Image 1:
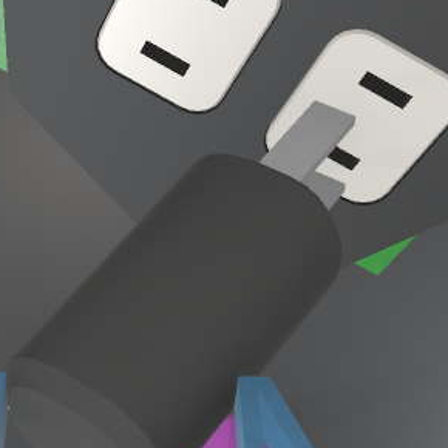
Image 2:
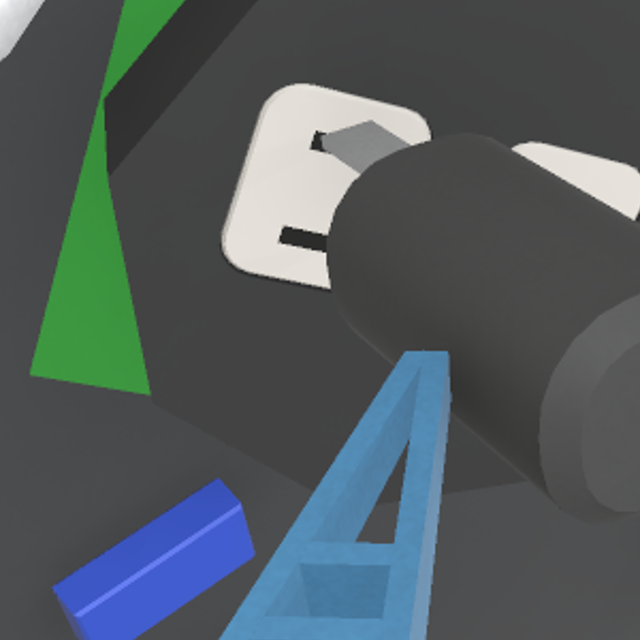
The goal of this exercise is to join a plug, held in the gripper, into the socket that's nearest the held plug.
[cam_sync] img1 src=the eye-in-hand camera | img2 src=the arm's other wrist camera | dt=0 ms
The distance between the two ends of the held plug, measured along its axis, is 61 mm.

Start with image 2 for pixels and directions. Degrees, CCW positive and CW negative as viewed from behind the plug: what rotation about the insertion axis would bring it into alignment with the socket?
-24°
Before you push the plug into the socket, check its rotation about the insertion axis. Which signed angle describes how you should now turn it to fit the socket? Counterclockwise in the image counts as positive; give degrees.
-24°
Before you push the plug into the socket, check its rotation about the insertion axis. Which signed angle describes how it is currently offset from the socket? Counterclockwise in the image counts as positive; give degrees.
+24°
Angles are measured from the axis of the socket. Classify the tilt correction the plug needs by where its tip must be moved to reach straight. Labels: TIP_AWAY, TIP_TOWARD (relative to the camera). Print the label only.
TIP_TOWARD
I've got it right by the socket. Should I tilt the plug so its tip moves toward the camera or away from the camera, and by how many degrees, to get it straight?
Tip toward the camera, 5°
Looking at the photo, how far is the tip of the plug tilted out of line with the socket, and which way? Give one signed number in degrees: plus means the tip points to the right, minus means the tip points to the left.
-20°
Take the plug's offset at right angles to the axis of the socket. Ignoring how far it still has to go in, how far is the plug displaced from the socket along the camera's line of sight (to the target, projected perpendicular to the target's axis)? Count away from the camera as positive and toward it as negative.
-2.0 mm
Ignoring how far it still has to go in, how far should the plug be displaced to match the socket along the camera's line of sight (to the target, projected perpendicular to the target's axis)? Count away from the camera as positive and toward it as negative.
+2.0 mm
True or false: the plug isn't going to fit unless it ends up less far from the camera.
False
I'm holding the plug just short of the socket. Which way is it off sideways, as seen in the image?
Right.
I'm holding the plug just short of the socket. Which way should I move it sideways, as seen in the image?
Left.
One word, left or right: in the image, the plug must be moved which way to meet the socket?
left
